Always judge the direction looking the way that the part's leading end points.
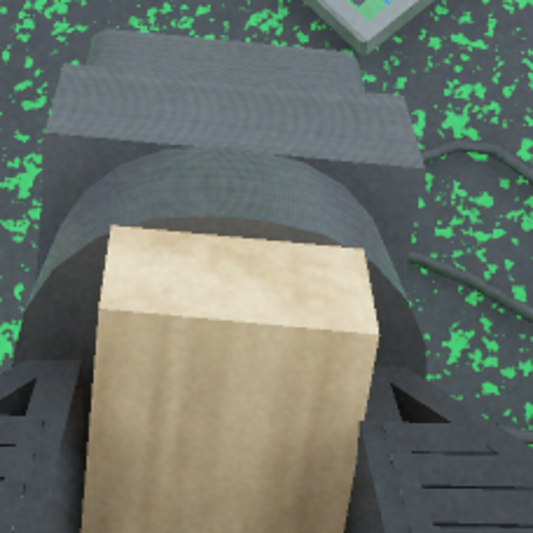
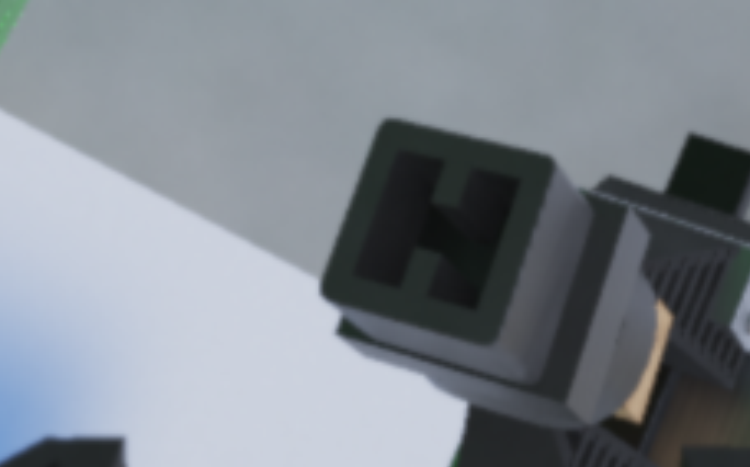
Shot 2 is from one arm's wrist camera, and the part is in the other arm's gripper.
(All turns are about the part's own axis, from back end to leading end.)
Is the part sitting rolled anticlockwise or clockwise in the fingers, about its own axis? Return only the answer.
clockwise
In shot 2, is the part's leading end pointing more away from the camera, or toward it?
toward
